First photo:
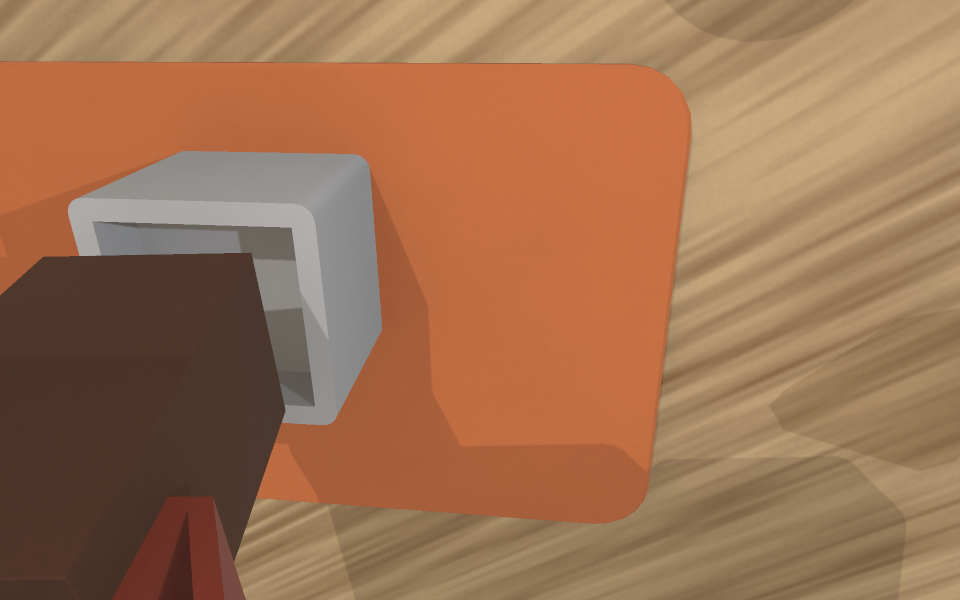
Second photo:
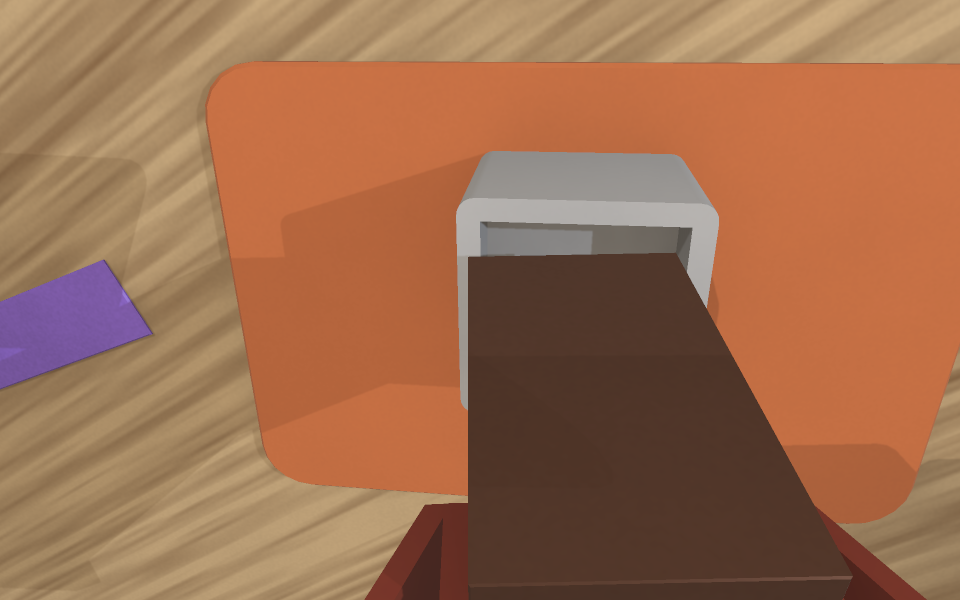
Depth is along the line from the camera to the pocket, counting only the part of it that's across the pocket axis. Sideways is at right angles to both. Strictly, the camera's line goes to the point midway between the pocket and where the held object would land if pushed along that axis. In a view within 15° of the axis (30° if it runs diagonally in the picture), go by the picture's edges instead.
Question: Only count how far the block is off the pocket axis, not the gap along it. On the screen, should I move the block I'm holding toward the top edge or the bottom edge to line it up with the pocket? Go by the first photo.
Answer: bottom
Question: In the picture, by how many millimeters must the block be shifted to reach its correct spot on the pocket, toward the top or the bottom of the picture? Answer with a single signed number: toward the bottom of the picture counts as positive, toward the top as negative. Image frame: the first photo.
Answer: +1.1 mm
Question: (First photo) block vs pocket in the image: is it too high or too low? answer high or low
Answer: high
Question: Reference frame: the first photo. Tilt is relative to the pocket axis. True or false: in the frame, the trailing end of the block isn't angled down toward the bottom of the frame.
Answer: False
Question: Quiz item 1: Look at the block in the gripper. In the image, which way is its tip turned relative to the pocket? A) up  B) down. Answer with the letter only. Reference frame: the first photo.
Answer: A
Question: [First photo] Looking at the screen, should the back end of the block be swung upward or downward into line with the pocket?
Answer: upward
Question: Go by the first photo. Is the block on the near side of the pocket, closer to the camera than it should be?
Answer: No
